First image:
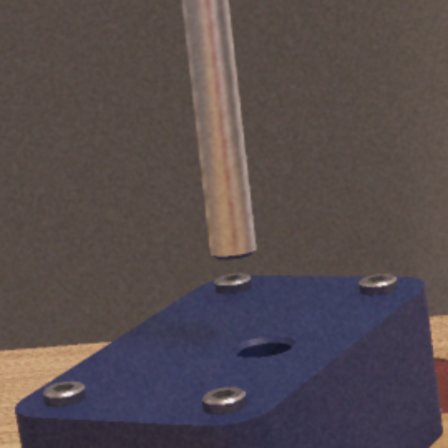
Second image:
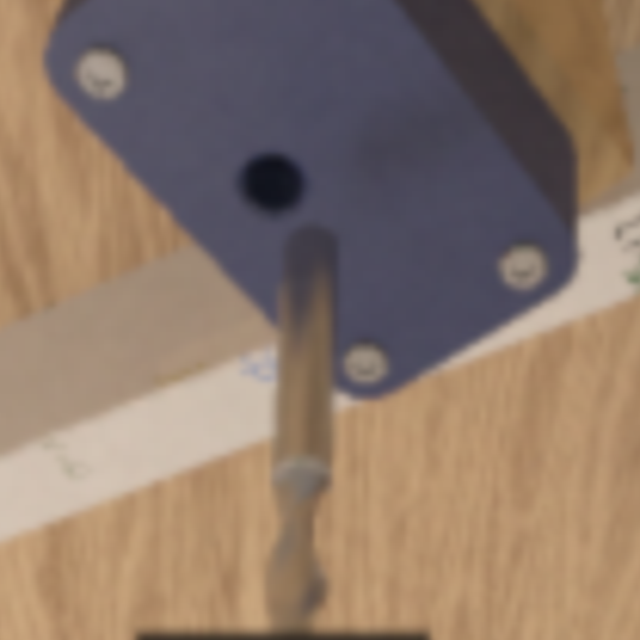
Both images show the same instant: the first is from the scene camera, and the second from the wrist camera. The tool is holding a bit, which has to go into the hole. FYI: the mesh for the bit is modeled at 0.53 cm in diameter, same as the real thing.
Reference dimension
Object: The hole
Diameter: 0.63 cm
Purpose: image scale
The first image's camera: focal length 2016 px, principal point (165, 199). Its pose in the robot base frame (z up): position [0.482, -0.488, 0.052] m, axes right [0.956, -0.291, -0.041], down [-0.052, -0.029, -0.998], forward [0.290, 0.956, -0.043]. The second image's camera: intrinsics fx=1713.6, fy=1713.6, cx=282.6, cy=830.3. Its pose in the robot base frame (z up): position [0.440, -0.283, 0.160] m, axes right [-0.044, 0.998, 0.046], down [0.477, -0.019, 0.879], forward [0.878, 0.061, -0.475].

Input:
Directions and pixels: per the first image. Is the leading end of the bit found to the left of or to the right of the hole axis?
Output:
left
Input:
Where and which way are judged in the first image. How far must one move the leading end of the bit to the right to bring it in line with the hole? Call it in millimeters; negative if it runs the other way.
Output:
+1.9
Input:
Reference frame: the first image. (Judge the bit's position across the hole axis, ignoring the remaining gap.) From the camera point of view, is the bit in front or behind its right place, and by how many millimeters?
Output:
Behind, 4.3 mm
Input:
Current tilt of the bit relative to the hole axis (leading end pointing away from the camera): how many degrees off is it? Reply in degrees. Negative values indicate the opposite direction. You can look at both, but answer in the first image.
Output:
-4
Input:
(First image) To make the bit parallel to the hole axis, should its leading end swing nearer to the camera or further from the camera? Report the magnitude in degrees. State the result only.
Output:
further, 4 degrees
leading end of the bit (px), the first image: (233, 255)
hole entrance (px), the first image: (263, 346)
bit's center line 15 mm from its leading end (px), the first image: (219, 126)
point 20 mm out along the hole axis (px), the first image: (239, 176)
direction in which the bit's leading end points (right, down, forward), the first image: [0.12, 0.98, 0.16]
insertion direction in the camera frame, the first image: [0.15, 0.96, 0.22]
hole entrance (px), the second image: (272, 186)
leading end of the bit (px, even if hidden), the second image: (311, 245)
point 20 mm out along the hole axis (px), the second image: (252, 309)
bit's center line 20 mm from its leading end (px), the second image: (305, 388)
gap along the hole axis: 10.0 mm
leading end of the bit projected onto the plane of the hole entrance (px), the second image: (319, 186)
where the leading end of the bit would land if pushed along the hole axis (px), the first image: (245, 338)
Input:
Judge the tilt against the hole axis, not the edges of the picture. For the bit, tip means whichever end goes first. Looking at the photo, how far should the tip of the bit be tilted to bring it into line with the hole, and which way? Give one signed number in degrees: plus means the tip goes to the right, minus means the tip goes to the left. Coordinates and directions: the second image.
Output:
3°
